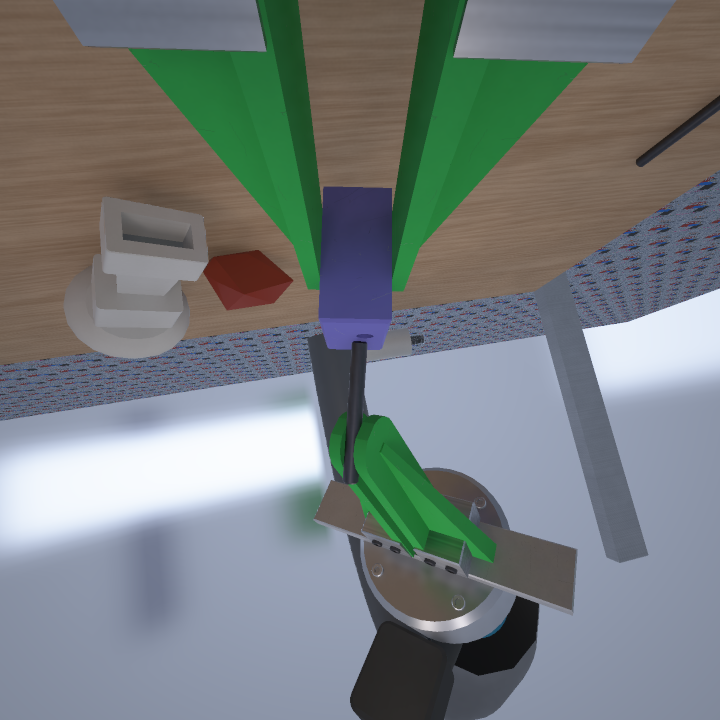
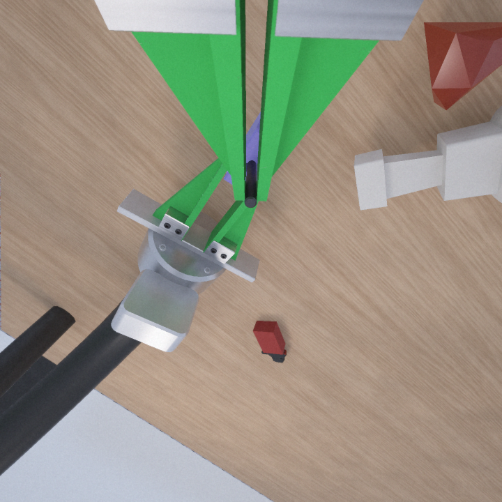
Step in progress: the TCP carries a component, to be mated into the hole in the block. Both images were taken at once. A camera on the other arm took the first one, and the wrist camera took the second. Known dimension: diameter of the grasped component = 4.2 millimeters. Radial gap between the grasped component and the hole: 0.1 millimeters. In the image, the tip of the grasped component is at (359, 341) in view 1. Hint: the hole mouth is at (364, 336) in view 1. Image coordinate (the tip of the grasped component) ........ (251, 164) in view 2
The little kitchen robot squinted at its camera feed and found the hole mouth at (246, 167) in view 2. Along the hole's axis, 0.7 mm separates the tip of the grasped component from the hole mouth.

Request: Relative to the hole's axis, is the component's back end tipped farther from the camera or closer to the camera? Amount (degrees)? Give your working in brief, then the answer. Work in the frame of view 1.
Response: If it were straight, the component would be seen about 76° from end-on
It's seen about 88° from end-on
Its back end leans 88 - 76 = 12° farther from the camera, so its tip points closer to the camera
Final answer: 12° farther

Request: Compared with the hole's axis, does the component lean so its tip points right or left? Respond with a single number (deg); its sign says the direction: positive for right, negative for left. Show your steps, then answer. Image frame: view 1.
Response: Tip at (359, 341)
30 mm back along its center line: (352, 453)
If it were straight, that would be at (357, 458)
The difference has a component of 6.0 px left
At about 3.88 px/mm, that's 6.0 / 3.88 = 1.5 mm
Its back end leans asin(1.5 / 30) = 3° that way, so its tip points right
Final answer: 3

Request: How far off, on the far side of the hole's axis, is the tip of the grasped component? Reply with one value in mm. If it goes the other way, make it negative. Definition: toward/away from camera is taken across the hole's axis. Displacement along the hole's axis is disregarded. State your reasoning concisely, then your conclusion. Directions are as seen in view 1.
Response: View 1: tip at (359, 341), hole at (364, 336)
View 2: tip at (251, 164), hole at (246, 167)
Let g be the gap along the axis, d the offset away from view 1's camera, and s the offset to the right in view 1
s ≈ -1.3 mm
In view 1 it looks 1.4 mm out along the axis: 0.97 g + 0.25 d = 1.4
In view 2 it looks -2.0 mm out along the axis: 0.5 g - 0.85 d - 0.19 s = -2.0
Solving: g = 0.7 mm, d = 3.0 mm
Final answer: 3.0
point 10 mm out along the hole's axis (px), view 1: (364, 374)
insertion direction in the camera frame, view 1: [0.02, -0.98, 0.19]
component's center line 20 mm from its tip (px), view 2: (251, 182)
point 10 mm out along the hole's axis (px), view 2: (242, 178)
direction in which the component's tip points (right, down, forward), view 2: [0.01, -0.61, 0.80]
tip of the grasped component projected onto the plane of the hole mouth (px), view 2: (252, 164)
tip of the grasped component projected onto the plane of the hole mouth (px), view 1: (359, 338)

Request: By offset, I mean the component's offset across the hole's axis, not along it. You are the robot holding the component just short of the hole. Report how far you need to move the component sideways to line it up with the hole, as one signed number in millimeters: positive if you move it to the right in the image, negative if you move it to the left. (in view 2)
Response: -1.9 mm
